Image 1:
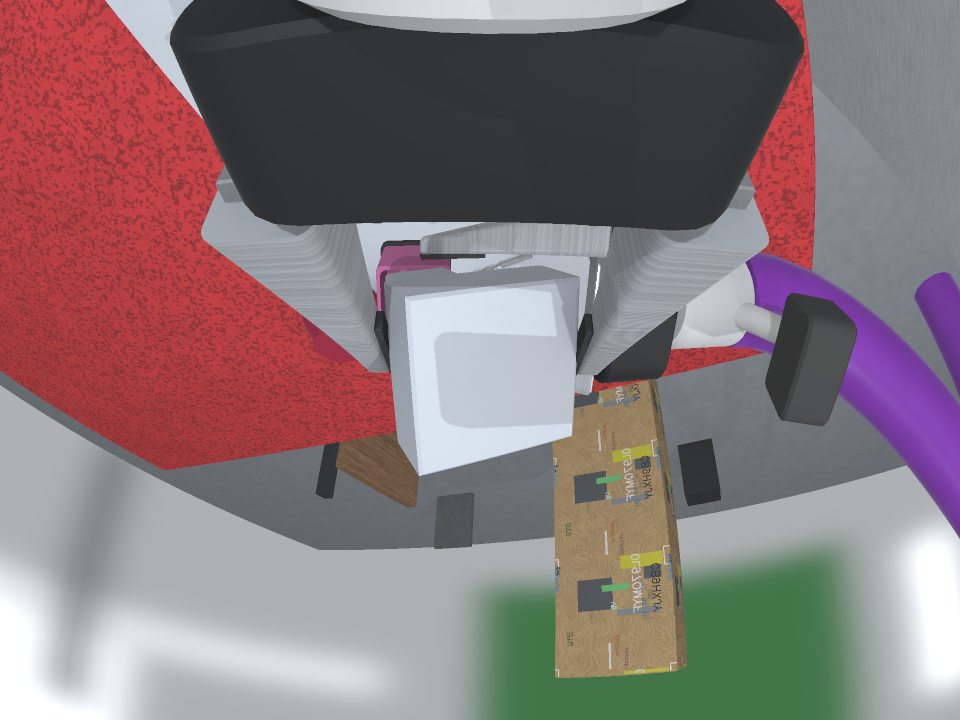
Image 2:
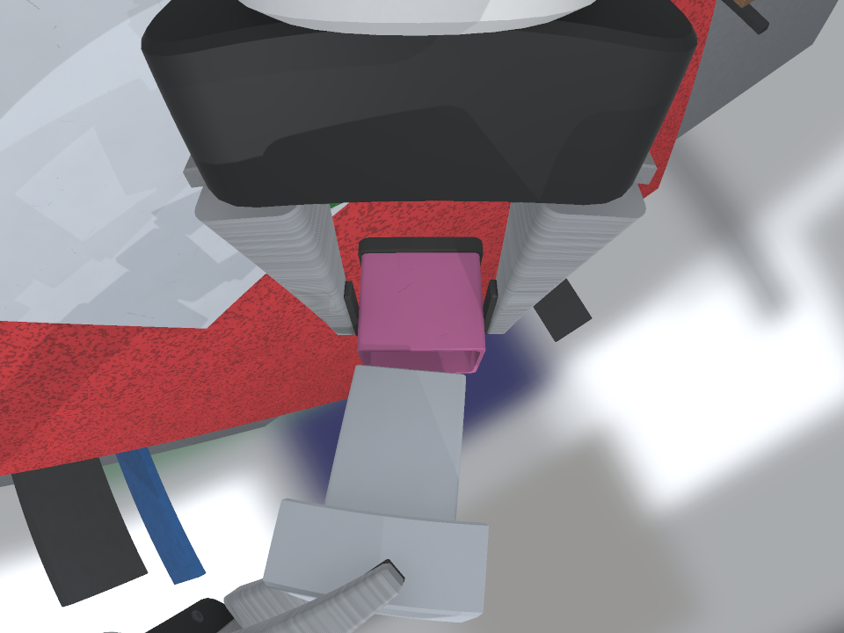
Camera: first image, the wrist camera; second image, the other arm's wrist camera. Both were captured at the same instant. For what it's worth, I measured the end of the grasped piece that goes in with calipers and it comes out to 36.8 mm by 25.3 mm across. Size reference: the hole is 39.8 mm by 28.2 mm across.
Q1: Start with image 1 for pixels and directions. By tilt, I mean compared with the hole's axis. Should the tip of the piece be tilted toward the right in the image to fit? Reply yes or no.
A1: yes
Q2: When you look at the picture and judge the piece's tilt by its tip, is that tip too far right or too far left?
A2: The tip is too far left.
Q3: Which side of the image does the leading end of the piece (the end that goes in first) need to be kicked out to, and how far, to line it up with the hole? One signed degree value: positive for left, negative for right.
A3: -18°
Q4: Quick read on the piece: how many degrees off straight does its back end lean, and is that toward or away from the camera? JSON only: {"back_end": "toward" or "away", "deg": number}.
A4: {"back_end": "toward", "deg": 9}
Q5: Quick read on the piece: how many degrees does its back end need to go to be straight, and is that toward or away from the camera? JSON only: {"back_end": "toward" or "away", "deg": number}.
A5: {"back_end": "away", "deg": 9}
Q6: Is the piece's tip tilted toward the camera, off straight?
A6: No.
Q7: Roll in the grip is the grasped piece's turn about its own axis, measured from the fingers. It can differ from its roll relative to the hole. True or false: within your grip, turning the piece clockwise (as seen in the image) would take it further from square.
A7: False
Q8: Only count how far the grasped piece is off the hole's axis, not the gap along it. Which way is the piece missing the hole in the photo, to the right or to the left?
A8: It's missing it to the right.
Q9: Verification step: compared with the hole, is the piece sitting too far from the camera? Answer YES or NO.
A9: NO
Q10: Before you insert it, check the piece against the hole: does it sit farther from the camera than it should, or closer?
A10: Closer
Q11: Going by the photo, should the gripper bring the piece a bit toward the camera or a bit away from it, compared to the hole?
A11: A bit away from the camera, 4 mm.
